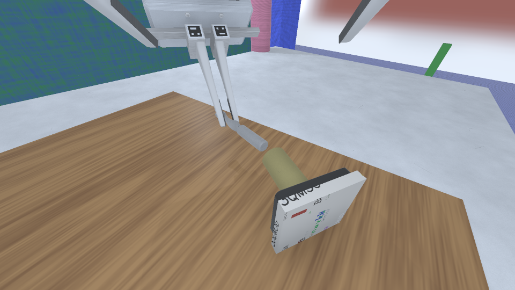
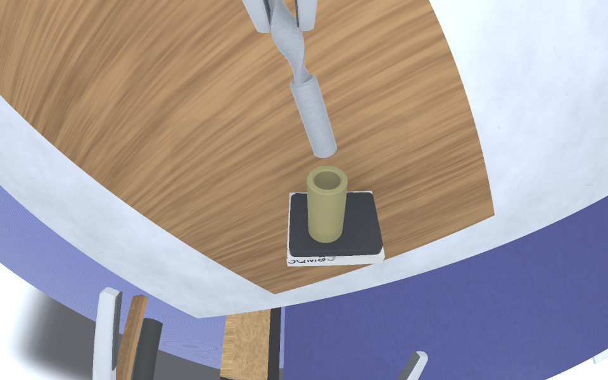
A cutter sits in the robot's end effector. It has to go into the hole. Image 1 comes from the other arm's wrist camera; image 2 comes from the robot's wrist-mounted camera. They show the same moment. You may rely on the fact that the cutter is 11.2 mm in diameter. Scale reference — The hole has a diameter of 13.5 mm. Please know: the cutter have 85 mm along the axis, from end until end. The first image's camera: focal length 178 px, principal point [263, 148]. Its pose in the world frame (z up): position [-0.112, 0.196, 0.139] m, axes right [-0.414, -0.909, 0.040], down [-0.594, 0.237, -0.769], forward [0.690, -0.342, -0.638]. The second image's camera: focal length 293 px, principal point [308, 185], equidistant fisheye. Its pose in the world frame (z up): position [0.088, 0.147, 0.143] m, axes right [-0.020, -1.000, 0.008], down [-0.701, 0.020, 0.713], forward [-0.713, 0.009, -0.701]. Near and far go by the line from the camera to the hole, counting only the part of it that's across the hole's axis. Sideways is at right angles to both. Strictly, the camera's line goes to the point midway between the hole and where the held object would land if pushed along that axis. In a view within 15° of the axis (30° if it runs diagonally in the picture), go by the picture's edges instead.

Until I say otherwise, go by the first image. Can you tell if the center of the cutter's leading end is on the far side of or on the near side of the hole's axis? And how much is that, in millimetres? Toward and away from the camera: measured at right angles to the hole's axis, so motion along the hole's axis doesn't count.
Far side, 1 mm
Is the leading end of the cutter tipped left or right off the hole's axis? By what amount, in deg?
Right, 14°
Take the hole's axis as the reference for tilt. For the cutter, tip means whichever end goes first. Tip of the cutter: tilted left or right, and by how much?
Right by 14°
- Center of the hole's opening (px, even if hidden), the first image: [273, 156]
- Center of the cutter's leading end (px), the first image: [264, 146]
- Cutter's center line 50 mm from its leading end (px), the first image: [234, 124]
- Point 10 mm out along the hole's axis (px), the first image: [268, 149]
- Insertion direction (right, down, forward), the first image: [0.41, 0.59, -0.69]
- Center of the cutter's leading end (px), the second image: [325, 151]
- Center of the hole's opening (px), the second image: [327, 179]
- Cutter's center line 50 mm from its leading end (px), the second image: [293, 52]
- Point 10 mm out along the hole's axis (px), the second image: [327, 164]
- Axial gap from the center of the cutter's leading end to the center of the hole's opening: 17 mm
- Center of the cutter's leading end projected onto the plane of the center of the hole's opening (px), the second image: [325, 177]
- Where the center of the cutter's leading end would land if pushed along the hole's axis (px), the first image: [272, 158]
